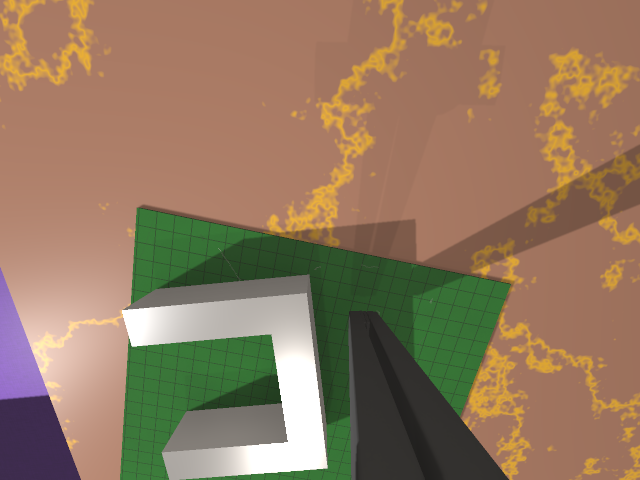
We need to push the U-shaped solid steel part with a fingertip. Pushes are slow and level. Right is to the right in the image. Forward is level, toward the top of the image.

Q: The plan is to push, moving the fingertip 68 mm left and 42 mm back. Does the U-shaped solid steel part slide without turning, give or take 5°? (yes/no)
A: yes

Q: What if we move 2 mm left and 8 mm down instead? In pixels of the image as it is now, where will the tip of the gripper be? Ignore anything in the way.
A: [357, 312]

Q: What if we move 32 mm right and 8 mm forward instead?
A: [411, 307]
